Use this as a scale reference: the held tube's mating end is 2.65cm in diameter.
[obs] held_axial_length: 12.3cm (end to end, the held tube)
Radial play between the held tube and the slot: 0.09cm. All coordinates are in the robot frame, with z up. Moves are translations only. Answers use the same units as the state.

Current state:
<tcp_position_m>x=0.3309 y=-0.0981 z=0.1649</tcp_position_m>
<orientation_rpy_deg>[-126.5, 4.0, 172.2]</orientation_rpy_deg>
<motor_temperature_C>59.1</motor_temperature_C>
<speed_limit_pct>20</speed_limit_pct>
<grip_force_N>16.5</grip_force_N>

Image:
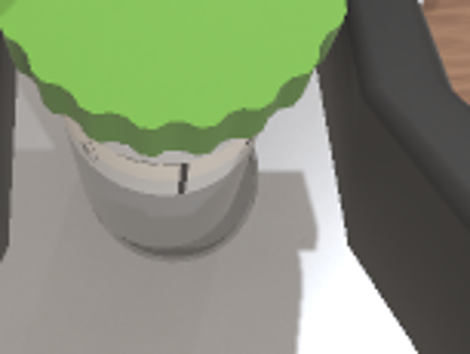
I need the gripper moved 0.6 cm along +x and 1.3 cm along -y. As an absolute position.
x=0.3369 y=-0.1111 z=0.1649
